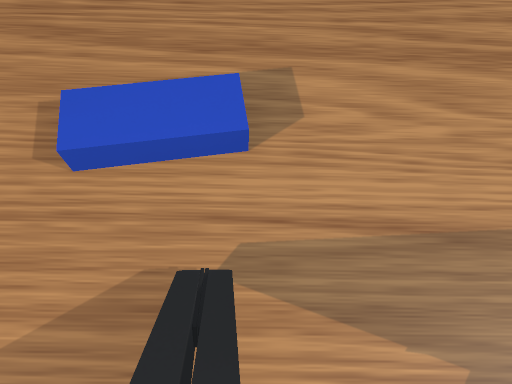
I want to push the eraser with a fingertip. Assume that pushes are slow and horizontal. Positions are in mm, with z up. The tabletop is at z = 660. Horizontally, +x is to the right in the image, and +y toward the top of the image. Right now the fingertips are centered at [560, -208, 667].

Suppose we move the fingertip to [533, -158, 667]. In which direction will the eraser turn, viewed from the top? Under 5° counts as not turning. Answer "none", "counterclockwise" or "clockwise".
clockwise

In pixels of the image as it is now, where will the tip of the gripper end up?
[131, 122]

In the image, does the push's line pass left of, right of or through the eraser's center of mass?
Left of it
